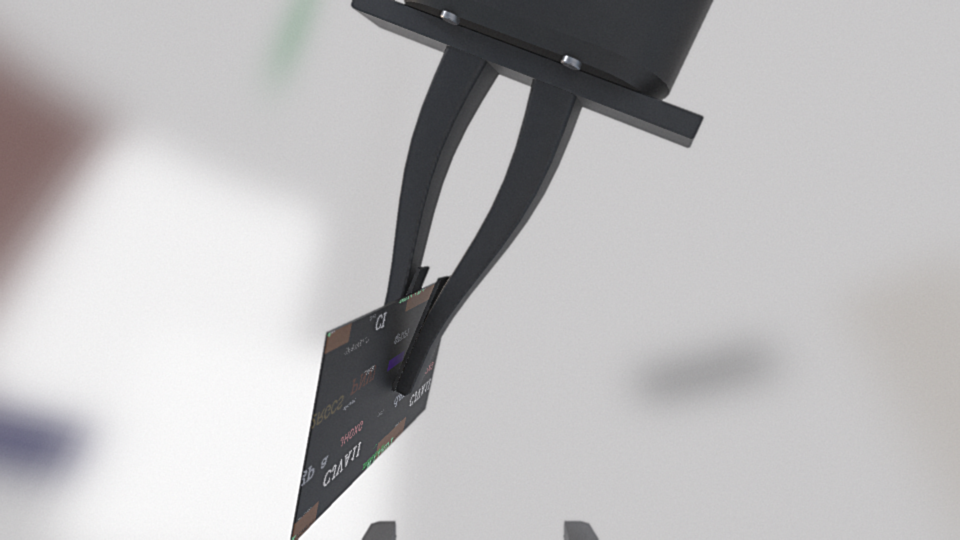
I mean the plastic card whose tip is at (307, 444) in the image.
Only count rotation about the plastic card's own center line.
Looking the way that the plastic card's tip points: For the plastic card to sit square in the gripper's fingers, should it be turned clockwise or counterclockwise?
Counterclockwise
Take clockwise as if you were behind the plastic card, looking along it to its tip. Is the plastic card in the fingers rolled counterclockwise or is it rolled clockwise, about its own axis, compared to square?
Clockwise
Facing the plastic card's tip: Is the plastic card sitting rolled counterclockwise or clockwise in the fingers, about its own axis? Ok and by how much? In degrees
Counterclockwise, 10°
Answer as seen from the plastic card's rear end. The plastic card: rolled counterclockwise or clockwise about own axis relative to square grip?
Clockwise
